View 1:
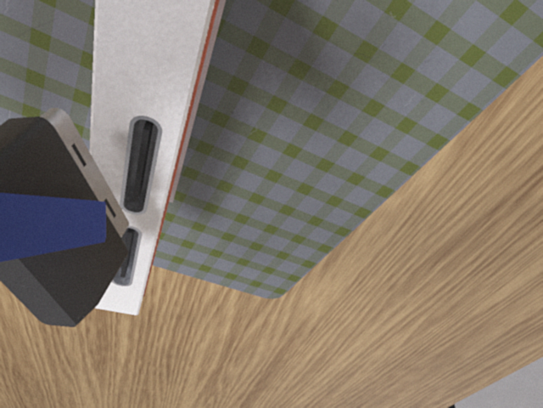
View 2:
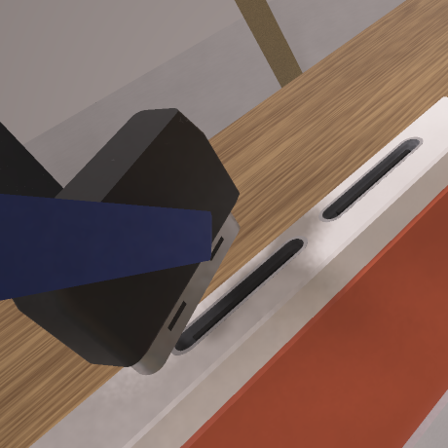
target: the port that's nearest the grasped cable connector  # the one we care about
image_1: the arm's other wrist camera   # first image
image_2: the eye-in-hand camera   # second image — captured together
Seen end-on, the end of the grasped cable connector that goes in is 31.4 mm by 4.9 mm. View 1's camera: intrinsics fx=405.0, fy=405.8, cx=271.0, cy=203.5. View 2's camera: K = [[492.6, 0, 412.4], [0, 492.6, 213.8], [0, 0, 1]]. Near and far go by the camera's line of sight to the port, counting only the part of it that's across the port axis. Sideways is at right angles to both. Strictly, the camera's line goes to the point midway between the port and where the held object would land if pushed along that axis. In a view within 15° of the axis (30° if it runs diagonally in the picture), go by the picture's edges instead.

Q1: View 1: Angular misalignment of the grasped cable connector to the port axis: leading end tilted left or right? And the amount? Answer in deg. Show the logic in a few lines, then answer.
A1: Leading end at [92, 174]
20 mm back along its center line: [34, 244]
If it were straight, that would be at [57, 250]
The difference has a component of 23.4 px left
At about 6.3 px/mm, that's 23.4 / 6.3 = 3.7 mm
Its tail end leans asin(3.7 / 20) = 11° that way, so its leading end points right
Final answer: Right, 11°

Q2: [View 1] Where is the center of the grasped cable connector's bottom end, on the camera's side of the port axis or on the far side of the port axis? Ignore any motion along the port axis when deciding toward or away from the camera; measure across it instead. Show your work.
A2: View 1: leading end at [92, 174], port at [139, 170]
View 2: leading end at [194, 290], port at [242, 290]
Let g be the gap along the axis, d the offset away from view 1's camera, and s the offset to the right in view 1
s ≈ -8.8 mm
In view 1 it looks 3.8 mm out along the axis: 0.71 g + 0.7 d + 0.04 s = 3.8
In view 2 it looks -6.1 mm across the axis (right is positive): 1.0 d + 0.04 s = -6.1
Solving: g = 11.5 mm, d = -5.7 mm
Final answer: Camera's side

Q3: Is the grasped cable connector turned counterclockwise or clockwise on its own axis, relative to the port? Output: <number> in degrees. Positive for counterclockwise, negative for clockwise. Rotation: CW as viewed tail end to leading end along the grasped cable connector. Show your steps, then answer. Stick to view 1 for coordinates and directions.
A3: Across its leading end, its midline runs from [54, 108] to [123, 226]
Matched to the port, that would run from [95, 115] to [90, 219]
So it's rolled about 30° counterclockwise
Final answer: 30

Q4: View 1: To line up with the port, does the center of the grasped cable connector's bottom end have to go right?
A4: Yes
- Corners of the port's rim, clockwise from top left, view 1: [134, 117], [159, 124], [142, 213], [122, 209]
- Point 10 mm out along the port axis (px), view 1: [128, 200]
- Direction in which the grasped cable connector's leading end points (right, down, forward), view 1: [0.19, -0.67, 0.72]
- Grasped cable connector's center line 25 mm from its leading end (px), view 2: [104, 183]
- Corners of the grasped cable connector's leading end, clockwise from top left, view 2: [221, 224], [243, 224], [159, 375], [132, 373]
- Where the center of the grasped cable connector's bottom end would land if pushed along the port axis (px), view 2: [230, 331]
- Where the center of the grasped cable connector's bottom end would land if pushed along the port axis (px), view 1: [108, 140]

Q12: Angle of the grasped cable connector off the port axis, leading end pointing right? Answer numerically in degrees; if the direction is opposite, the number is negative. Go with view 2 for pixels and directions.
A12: -1
